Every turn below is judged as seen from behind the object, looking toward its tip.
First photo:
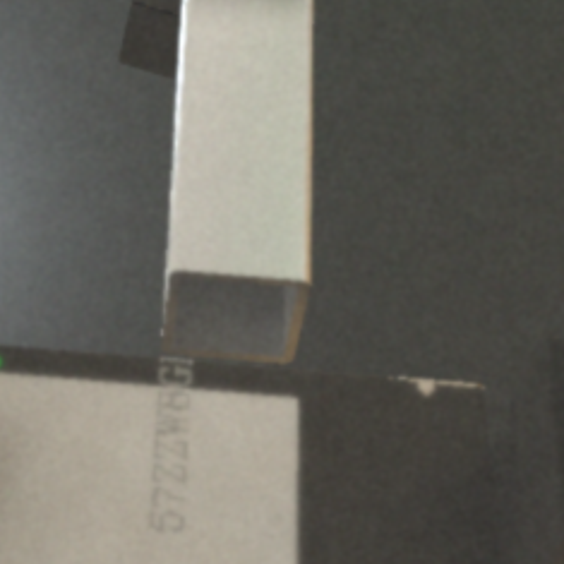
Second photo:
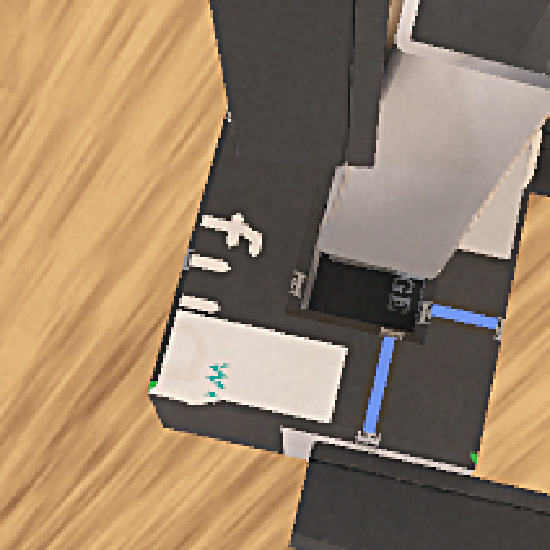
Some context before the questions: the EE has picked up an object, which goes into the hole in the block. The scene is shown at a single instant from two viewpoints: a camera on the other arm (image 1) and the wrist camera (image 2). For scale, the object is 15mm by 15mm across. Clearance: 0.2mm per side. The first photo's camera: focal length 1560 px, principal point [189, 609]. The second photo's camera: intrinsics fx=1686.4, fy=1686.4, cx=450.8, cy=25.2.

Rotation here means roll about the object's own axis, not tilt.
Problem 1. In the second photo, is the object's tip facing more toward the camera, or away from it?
Away

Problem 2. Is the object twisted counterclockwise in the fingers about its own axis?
No
